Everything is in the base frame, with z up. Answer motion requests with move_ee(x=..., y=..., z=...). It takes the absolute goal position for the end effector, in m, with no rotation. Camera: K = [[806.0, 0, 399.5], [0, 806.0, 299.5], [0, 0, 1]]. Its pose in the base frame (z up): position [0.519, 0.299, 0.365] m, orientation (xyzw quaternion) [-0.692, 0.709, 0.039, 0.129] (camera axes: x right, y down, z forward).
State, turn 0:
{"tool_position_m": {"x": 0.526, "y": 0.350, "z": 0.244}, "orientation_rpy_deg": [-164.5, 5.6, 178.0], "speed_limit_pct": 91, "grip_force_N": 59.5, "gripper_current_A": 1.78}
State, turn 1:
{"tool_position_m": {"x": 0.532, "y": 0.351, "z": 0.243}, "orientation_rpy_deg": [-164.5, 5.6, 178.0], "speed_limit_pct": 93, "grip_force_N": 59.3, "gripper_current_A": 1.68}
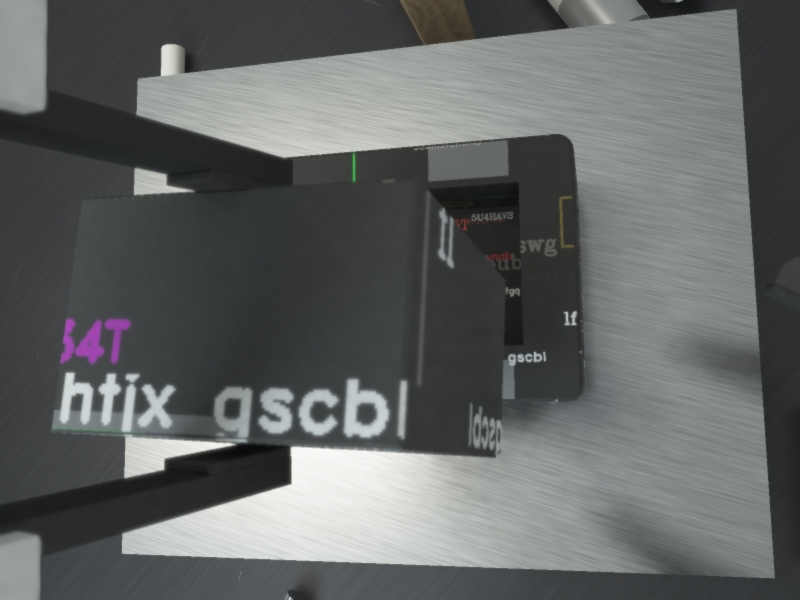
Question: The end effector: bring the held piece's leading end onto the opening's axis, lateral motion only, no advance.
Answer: move_ee(x=0.557, y=0.350, z=0.243)
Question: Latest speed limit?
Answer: 93%
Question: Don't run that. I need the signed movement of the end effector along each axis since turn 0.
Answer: {"x": 0.006, "y": 0.001, "z": -0.001}
